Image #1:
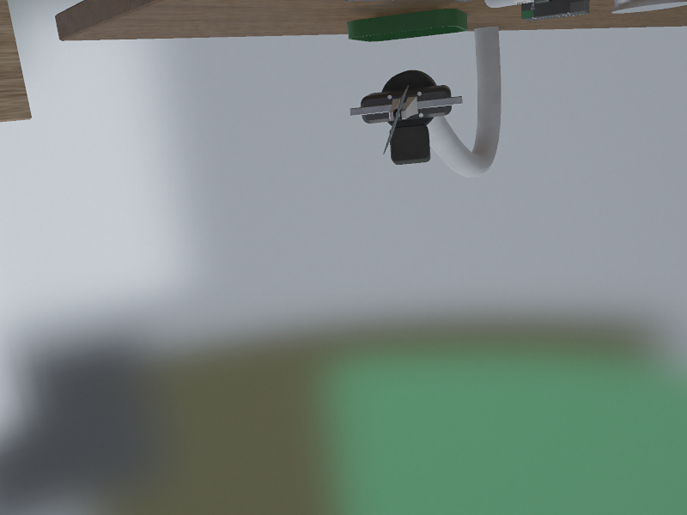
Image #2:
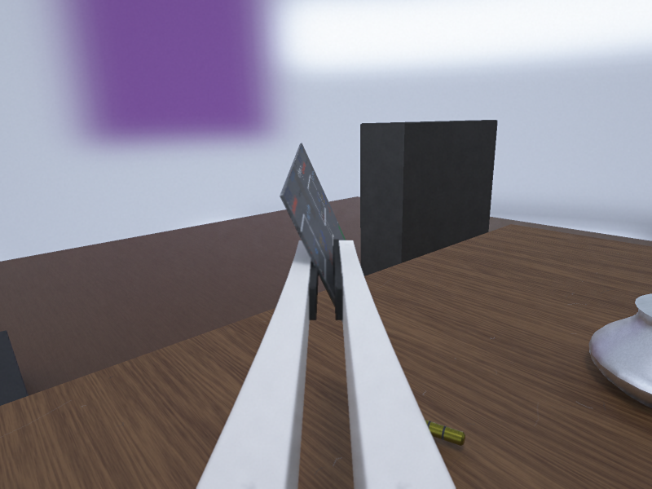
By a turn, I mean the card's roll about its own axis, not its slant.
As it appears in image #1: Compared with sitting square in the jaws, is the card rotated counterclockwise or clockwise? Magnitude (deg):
Clockwise, 24°
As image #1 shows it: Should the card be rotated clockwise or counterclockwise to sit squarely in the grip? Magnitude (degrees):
Counterclockwise, 24°
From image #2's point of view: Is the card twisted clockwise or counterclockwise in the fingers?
Counterclockwise
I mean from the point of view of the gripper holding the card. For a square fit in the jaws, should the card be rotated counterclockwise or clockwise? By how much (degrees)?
Clockwise, 24°
